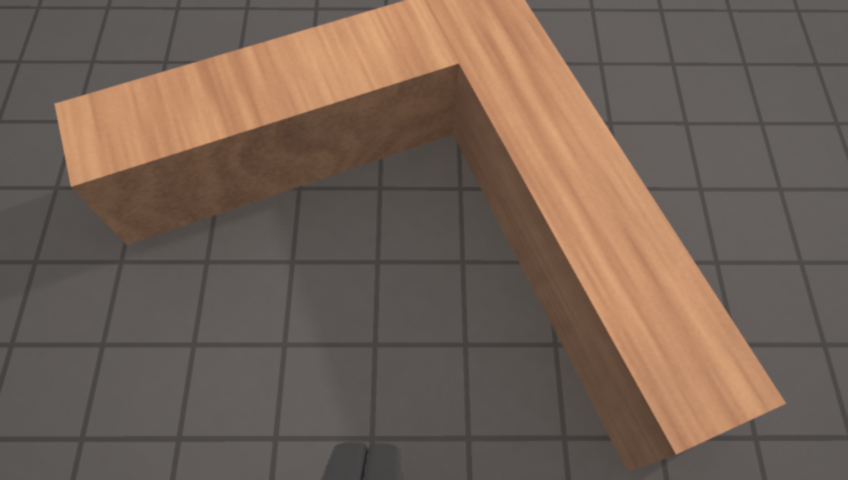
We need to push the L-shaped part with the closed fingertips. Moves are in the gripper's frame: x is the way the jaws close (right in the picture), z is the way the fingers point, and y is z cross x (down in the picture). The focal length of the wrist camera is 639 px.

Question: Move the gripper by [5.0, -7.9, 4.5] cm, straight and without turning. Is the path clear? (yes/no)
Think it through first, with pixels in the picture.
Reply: Path of the gripper's tip: [367, 455] to [611, 40]
Height above the table: 1.4 cm to 3.1 cm
After 5.5 cm, a finger hits the L-shaped part at [538, 209].
Answer: no
